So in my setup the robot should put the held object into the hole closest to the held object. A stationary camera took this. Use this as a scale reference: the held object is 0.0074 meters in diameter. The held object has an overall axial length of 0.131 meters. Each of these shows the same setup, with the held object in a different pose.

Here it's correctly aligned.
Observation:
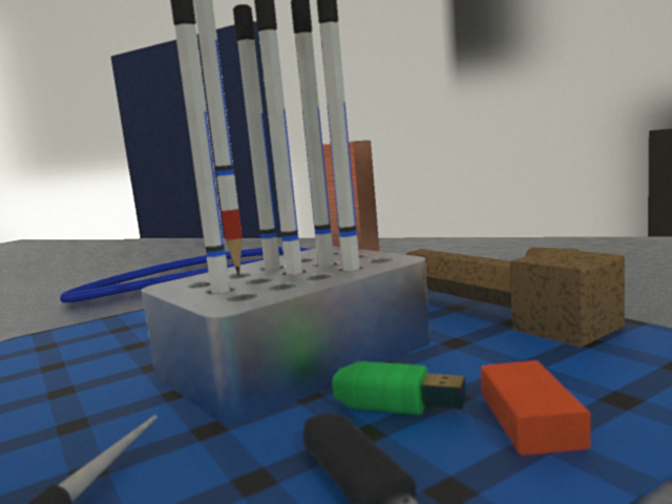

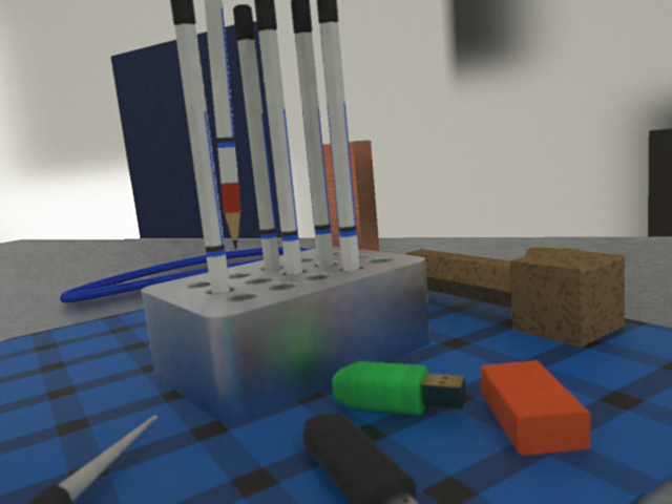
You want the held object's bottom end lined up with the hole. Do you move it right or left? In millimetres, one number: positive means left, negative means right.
0.2
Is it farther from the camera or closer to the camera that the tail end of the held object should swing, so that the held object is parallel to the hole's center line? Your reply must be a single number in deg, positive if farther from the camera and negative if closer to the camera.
1.9
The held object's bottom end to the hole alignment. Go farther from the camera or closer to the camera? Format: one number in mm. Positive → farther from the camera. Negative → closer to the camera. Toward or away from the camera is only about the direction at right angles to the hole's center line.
-0.4

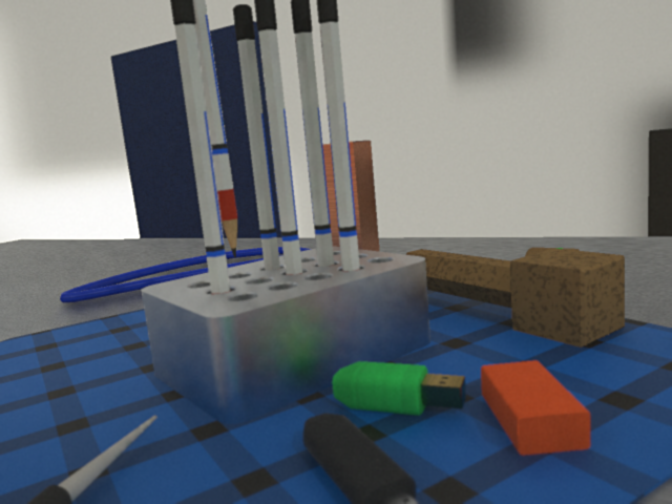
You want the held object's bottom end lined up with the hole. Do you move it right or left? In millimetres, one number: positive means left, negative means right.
-0.5
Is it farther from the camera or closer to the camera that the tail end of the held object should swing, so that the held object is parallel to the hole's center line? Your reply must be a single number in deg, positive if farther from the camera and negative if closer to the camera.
-0.7
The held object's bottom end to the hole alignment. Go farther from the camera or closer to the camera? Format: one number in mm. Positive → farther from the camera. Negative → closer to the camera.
3.8
